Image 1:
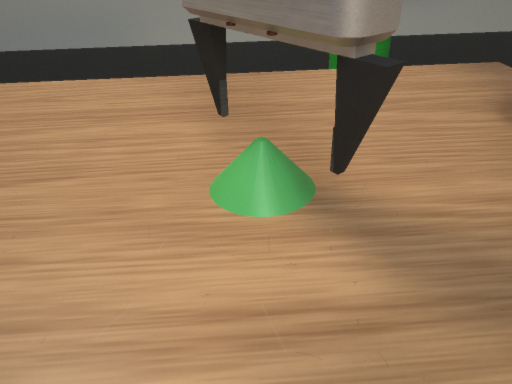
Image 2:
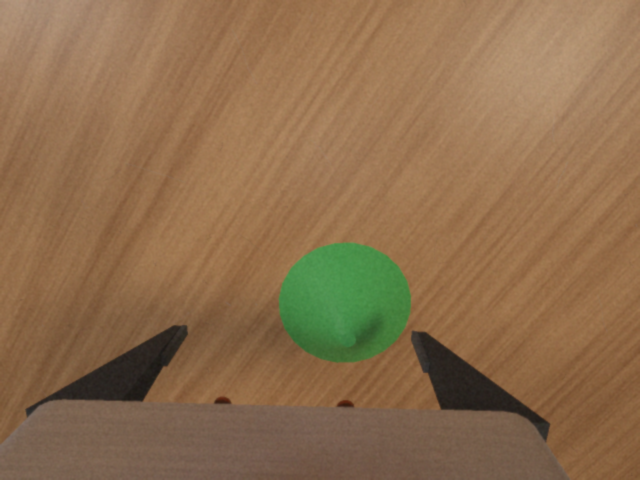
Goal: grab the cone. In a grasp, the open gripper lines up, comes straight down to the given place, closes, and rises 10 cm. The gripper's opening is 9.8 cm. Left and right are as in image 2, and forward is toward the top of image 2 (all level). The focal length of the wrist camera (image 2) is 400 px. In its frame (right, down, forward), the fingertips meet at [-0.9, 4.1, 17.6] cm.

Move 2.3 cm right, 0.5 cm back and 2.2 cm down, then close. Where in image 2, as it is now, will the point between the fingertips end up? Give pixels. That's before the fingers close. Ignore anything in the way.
[349, 319]

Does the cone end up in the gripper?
No

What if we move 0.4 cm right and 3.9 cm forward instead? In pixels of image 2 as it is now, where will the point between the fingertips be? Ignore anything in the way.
[308, 248]

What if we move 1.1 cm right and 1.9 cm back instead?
[323, 369]
